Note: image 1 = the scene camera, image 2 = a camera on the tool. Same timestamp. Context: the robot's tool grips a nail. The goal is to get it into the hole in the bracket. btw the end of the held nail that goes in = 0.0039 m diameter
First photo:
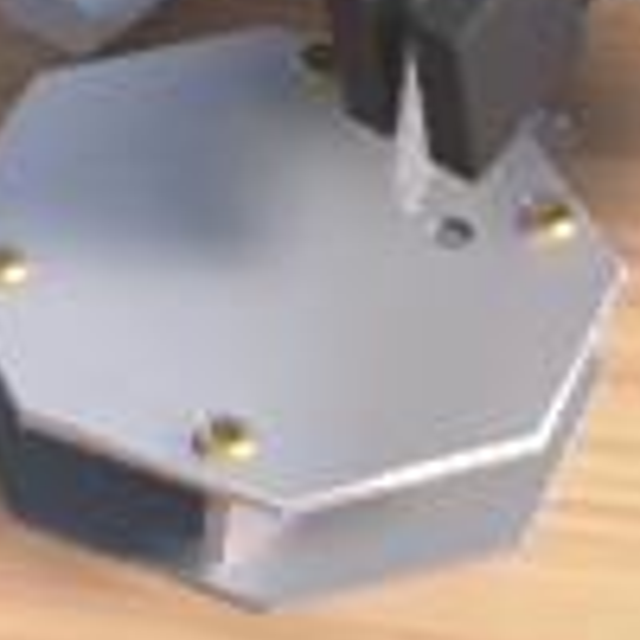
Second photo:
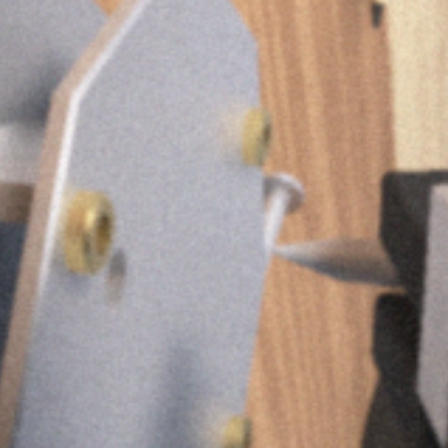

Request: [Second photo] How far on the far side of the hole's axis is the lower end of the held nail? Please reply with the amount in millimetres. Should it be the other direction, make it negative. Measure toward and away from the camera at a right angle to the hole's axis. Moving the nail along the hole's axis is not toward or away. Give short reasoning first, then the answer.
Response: The second photo: tip at (273, 250), hole at (116, 280)
The first photo: tip at (407, 213), hole at (451, 233)
Let g be the gap along the axis, d the offset away from the second photo's camera, and s the offset downward in the second photo
s ≈ -4.0 mm
In the second photo it looks 12.8 mm out along the axis: 0.95 g + 0.3 d + 0.01 s = 12.8
In the first photo it looks -4.9 mm across the axis (right is positive): -0.76 d - 0.65 s = -4.9
Solving: g = 10.4 mm, d = 9.9 mm
=> 9.9
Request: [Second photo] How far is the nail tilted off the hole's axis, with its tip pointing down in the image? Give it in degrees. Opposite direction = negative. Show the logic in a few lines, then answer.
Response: Tip at (273, 250)
10 mm back along its center line: (390, 264)
If it were straight, that would be at (390, 262)
The difference has a component of 1.8 px down in the image
At about 12.05 px/mm, that's 1.8 / 12.05 = 0.1 mm
Its rear end leans asin(0.1 / 10) = 1° that way, so its tip points up in the image
=> -1
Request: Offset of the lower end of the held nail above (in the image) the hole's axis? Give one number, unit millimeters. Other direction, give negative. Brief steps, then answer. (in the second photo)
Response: Tip at (273, 250), hole at (116, 280)
Gap along the axis ≈ 10.3 mm
Pushed straight in, it lands at (156, 237)
Its miss has a component of 47.7 px up in the image
Scale that way ≈ 12.04 px/mm
Offset = 47.7 / 12.04 = 4.0 mm
=> 4.0
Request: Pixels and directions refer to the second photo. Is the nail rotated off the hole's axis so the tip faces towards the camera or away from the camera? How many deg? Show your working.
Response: If it were straight, the nail would be seen about 78° from end-on
It's seen about 80° from end-on
Its rear end leans 80 - 78 = 2° away from the camera, so its tip points towards the camera
=> 2° towards
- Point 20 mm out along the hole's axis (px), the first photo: (473, 97)
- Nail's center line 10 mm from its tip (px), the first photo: (414, 144)
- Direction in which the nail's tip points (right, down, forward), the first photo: [0.03, 0.77, 0.64]
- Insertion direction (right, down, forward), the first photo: [-0.01, 0.77, 0.64]
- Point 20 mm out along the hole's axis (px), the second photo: (364, 310)
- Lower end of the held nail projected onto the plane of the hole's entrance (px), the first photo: (397, 282)
